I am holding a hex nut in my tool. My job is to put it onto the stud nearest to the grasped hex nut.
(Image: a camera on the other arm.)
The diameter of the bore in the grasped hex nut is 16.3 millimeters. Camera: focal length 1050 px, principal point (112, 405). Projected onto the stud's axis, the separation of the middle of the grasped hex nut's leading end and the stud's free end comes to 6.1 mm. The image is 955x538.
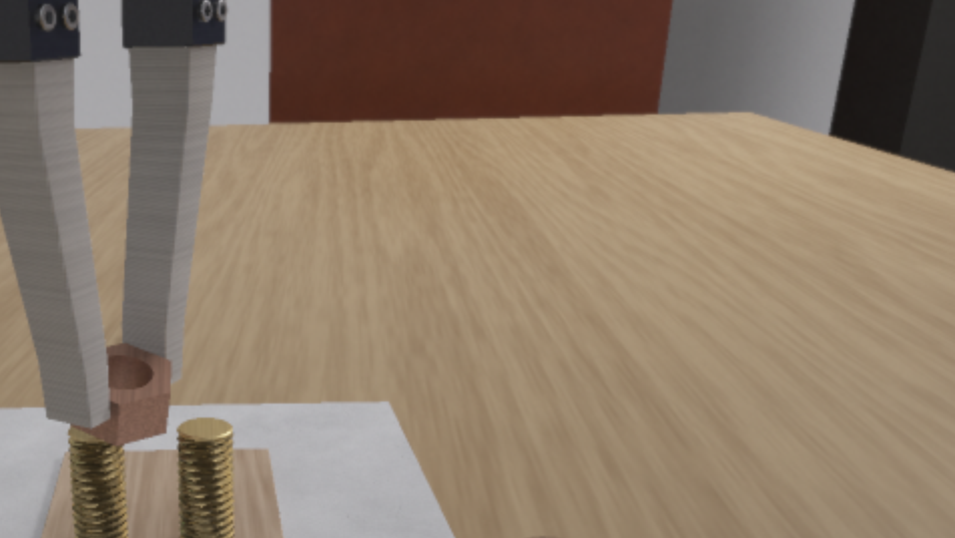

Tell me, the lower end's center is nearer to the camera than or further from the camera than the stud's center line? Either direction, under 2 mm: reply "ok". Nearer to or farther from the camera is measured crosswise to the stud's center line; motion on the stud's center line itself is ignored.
nearer

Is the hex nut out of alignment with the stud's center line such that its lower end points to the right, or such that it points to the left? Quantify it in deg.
5 deg left

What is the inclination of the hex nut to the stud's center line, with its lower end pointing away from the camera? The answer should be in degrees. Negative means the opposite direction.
15

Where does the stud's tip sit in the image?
(95, 428)

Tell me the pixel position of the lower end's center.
(119, 414)

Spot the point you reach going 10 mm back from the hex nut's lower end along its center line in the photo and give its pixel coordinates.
(121, 383)

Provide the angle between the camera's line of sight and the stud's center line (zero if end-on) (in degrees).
68

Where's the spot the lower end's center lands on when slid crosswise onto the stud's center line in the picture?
(94, 408)

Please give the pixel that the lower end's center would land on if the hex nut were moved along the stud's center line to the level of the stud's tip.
(120, 435)

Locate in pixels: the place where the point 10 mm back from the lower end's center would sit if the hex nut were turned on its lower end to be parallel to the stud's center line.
(117, 379)

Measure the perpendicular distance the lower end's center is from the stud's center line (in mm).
8.7
